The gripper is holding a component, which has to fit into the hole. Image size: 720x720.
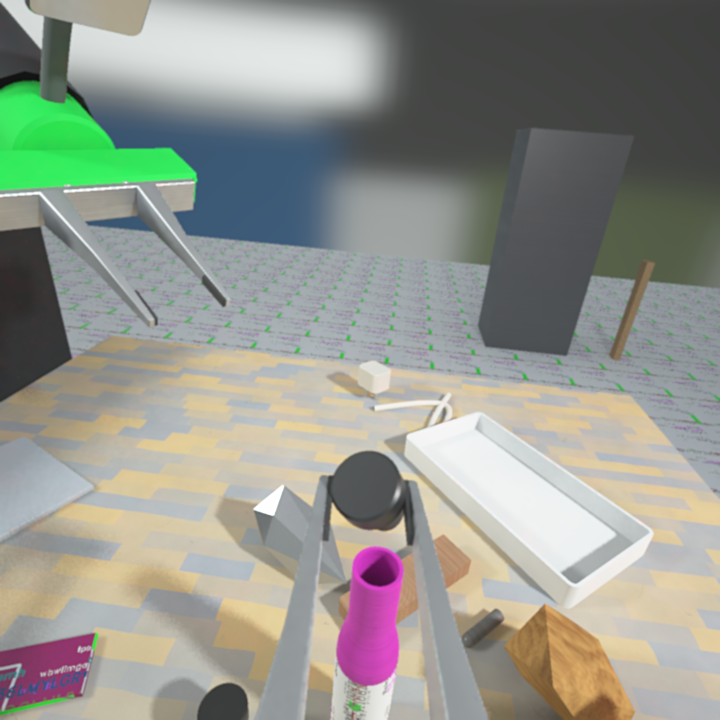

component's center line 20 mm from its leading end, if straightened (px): [390, 470]
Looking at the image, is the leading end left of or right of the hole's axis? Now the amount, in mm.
0 mm
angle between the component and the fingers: 63°
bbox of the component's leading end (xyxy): [366, 493, 403, 531]
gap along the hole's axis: 31 mm
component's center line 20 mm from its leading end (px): [372, 494]
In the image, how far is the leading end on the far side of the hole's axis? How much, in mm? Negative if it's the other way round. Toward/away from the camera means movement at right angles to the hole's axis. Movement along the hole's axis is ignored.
0
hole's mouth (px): [378, 567]
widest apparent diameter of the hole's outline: 44 px
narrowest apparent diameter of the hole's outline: 37 px
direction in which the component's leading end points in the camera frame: [0.26, 0.56, 0.79]
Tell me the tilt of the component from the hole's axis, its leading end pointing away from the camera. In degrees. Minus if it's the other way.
31
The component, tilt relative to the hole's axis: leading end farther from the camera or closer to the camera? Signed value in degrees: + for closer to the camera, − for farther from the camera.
-31
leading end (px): [385, 511]
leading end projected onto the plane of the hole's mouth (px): [377, 567]
